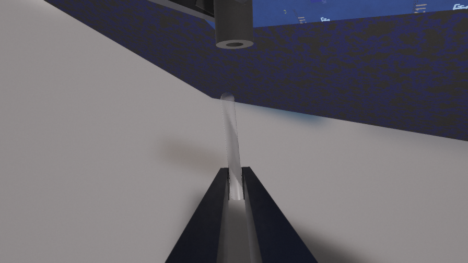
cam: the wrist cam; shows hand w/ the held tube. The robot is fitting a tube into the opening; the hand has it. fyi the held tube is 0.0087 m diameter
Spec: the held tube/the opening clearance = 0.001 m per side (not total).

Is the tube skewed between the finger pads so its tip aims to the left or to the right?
left

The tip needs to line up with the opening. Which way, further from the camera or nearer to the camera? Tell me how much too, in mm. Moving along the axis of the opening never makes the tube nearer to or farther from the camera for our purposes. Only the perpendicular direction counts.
Hard to tell from this view: somewhere between 10.0 mm nearer and 2.0 mm further. A closer look or another angle would help.

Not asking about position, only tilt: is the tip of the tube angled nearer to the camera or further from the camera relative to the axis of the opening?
nearer

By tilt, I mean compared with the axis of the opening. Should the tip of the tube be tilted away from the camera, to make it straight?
Yes

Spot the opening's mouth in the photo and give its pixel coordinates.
(234, 44)

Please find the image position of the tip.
(226, 92)

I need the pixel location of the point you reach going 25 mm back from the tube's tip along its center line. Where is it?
(230, 129)

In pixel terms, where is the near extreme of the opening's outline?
(234, 42)

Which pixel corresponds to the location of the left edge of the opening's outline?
(225, 45)

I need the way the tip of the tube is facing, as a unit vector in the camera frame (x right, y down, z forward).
[-0.09, -0.96, -0.27]

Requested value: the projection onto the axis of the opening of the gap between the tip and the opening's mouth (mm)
28.0

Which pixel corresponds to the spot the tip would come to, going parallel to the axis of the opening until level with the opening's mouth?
(224, 46)

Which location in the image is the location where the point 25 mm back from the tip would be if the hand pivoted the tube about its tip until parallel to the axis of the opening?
(228, 130)
